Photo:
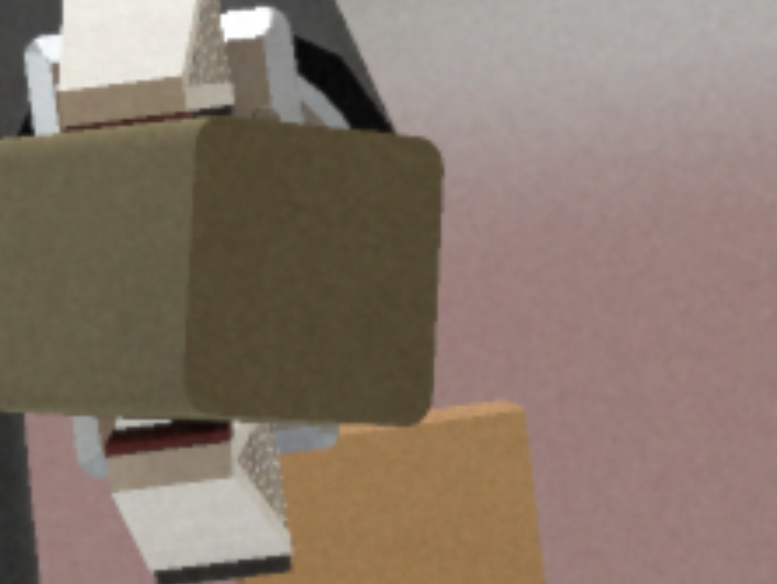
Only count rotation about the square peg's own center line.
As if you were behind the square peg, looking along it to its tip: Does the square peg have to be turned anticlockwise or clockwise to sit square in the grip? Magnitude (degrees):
12° clockwise
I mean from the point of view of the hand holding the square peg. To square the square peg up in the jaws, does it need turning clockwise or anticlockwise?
Clockwise
